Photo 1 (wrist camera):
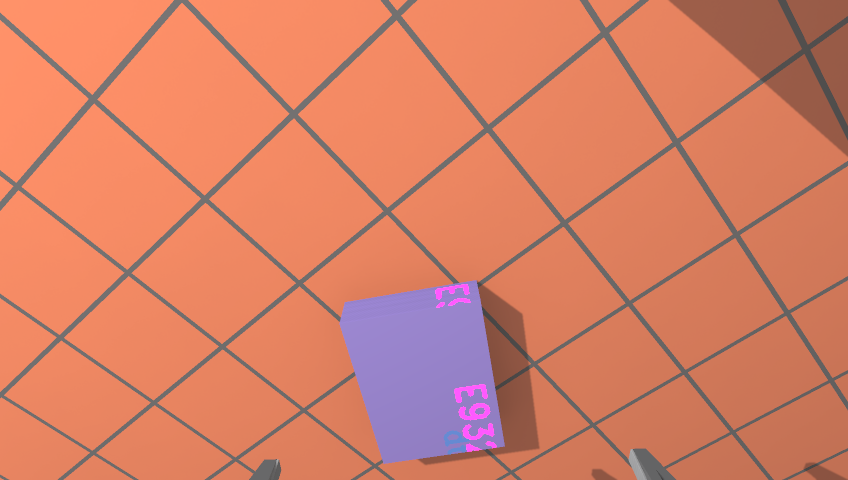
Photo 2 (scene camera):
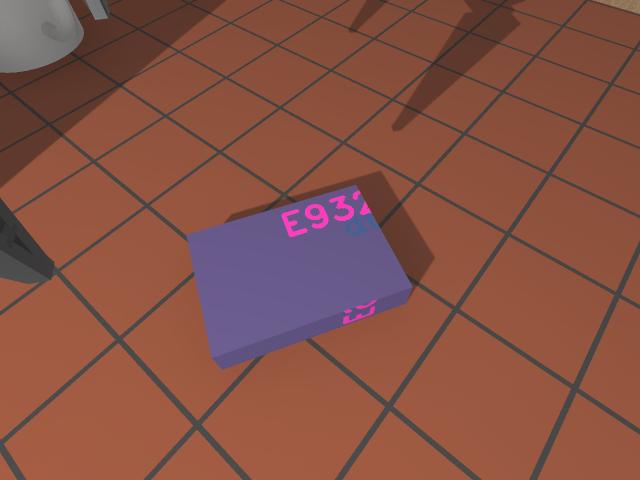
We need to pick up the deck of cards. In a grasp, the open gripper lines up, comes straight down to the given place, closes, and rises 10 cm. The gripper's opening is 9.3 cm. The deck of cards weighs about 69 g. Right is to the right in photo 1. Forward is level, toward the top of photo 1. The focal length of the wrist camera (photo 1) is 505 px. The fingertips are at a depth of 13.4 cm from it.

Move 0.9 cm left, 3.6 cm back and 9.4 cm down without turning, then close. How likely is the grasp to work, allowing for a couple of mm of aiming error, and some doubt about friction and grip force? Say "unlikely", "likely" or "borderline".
likely

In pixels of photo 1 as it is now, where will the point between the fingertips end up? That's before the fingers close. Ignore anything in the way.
(420, 348)

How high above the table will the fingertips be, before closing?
0.4 cm
